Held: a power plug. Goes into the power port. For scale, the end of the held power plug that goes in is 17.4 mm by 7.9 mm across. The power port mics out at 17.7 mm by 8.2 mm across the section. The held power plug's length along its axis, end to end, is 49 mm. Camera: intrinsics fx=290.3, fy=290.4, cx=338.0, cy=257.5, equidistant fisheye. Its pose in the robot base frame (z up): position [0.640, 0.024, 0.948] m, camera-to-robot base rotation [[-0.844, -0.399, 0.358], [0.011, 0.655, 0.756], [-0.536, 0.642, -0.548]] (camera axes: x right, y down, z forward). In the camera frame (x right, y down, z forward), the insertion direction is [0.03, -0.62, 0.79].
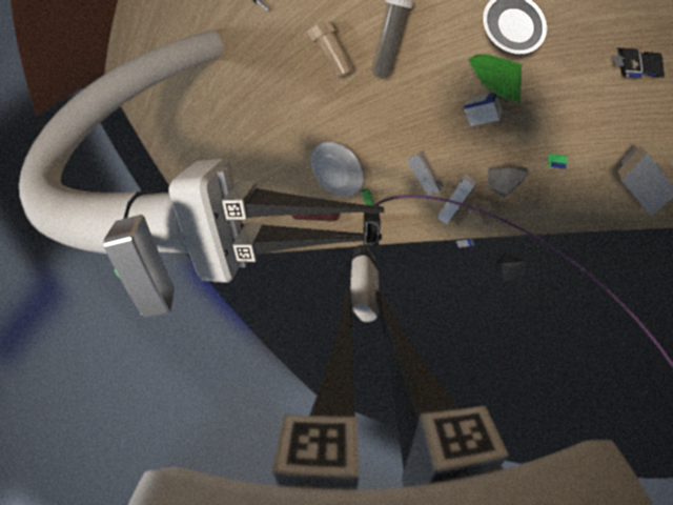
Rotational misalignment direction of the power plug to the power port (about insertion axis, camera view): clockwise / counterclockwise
counterclockwise
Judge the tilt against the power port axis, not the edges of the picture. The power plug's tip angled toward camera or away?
toward
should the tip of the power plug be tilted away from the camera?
yes
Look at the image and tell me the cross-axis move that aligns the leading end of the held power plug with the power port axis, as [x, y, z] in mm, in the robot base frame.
[-4.8, -0.5, -3.0]
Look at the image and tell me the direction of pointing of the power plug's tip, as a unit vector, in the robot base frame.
[0.47, 0.15, -0.87]
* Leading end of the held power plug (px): [365, 253]
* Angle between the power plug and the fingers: 21.9 deg
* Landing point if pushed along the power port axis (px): [364, 234]
